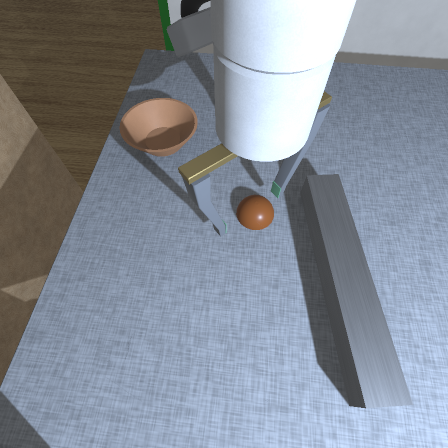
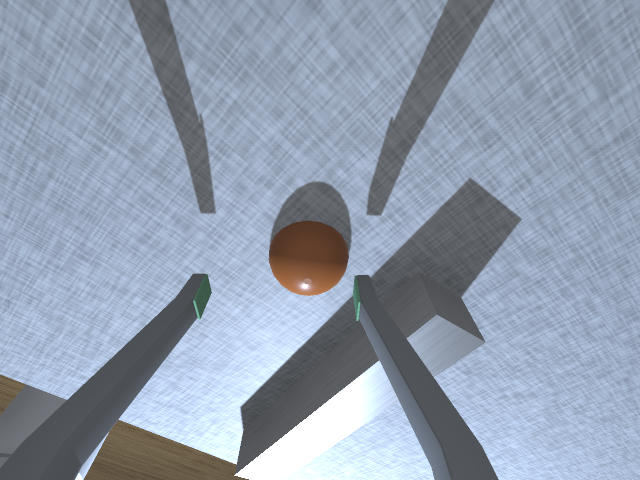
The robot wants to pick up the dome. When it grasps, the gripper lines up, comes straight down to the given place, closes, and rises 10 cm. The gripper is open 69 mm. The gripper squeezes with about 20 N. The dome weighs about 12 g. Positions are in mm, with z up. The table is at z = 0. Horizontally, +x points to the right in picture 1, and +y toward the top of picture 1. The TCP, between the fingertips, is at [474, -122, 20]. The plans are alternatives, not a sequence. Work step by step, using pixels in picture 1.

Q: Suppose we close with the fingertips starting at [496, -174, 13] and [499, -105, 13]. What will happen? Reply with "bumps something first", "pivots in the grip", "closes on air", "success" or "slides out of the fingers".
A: Open fingertips: [273, 259] and [270, 201]
Their height above the table: 13 mm
Way in: a finger hits the dome at [265, 199].
Answer: bumps something first

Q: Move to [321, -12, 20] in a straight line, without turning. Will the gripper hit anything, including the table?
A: Path of the gripper's tip: [249, 211] to [120, 134]
Height above the table: 20 mm to 20 mm
After 115 mm, a finger hits the bowl at [187, 139].
Answer: Yes

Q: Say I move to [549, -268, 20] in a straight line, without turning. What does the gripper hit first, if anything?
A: Path of the gripper's tip: [249, 211] to [351, 366]
Height above the table: 20 mm to 20 mm
After 63 mm, a finger hits the solid steel bar at [322, 235].
Answer: The solid steel bar

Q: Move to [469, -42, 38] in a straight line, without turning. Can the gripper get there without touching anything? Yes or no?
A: Path of the gripper's tip: [249, 211] to [242, 142]
Height above the table: 20 mm to 38 mm
Nothing is in the way.
Answer: Yes
